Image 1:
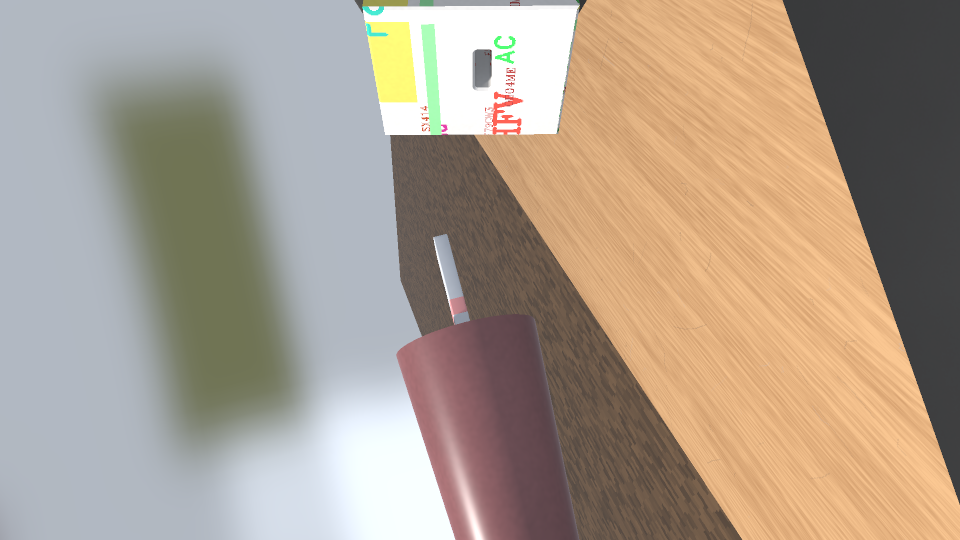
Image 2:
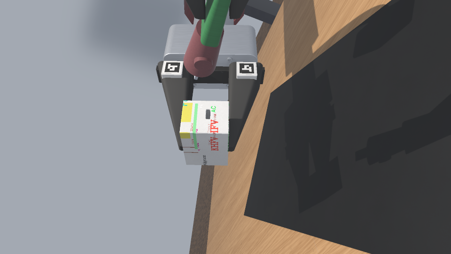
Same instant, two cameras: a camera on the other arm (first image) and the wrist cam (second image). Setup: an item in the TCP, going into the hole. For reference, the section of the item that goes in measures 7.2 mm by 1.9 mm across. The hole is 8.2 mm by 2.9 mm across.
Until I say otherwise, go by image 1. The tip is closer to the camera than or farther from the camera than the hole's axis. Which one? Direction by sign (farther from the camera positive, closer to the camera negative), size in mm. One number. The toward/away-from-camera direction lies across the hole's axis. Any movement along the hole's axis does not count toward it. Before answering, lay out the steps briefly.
Image 1: tip at x=441, y=244, hole at x=483, y=70
Image 2: tip at x=195, y=74, hole at x=208, y=114
Let g be the gap along the axis, d the offset away from image 1's camera, and s the offset to the right in image 1
s ≈ -6.3 mm
In image 1 it looks 22.4 mm out along the axis: 0.67 g + 0.75 d + 0.03 s = 22.4
In image 2 it looks 24.0 mm out along the axis: 0.6 g - 0.79 d - 0.09 s = 24.0
Solving: g = 36.2 mm, d = -2.2 mm
Answer: -2.2

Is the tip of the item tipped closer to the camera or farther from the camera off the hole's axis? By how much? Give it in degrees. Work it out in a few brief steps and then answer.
If it were straight, the item would be seen about 57° from end-on
It's seen about 69° from end-on
Its back end leans 69 - 57 = 12° farther from the camera, so its tip points closer to the camera
Answer: Closer, 12°

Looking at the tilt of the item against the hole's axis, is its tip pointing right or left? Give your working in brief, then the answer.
Tip at x=441, y=244
30 mm back along its center line: x=499, y=468
If it were straight, that would be at x=435, y=470
The difference has a component of 64.3 px right
At about 8.57 px/mm, that's 64.3 / 8.57 = 7.5 mm
Its back end leans asin(7.5 / 30) = 14° that way, so its tip points left
Answer: Left

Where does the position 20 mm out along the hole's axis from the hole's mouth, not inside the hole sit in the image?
x=485, y=162

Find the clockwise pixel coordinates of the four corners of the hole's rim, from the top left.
x=474, y=51, x=492, y=50, x=491, y=89, x=474, y=89

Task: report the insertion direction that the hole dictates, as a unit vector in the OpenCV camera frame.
[0.00, -0.86, 0.51]

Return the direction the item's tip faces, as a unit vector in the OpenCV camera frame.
[-0.25, -0.92, 0.31]

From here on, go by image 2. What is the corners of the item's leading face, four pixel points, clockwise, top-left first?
x=194, y=69, x=197, y=69, x=197, y=80, x=194, y=79

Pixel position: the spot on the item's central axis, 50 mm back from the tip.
x=214, y=16

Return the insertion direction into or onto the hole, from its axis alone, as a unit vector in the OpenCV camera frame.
[0.00, 0.57, 0.82]

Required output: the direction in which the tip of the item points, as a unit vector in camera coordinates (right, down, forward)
[-0.24, 0.37, 0.90]

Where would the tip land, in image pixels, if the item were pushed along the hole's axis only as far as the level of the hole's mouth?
x=199, y=111

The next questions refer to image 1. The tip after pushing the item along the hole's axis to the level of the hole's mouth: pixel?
x=446, y=60

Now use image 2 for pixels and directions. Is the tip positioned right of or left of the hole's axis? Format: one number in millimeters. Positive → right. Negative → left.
-5.9
